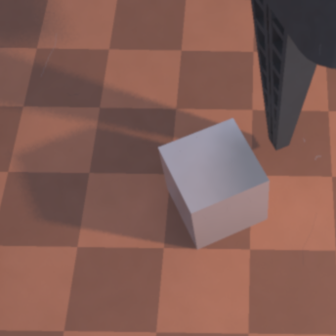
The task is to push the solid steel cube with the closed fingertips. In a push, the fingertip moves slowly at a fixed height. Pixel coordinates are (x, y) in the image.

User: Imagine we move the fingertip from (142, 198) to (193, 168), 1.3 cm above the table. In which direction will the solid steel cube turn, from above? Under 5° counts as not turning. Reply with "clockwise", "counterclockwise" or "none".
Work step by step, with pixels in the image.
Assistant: In the image, it goes mostly right.
The center of mass is at (214, 184). Projected to the push's height, it's at (215, 192).
The push's line passes above the center of mass.
Pushing right, above the center of mass, turns it clockwise.
Answer: clockwise
